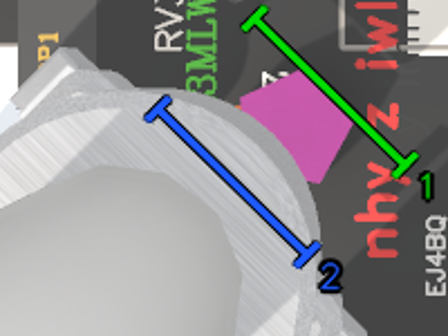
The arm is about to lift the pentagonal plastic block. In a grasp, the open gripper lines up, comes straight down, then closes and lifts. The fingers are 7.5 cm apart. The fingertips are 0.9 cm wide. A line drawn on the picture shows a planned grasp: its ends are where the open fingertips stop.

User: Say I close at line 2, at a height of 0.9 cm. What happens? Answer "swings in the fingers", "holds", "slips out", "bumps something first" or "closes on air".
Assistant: closes on air
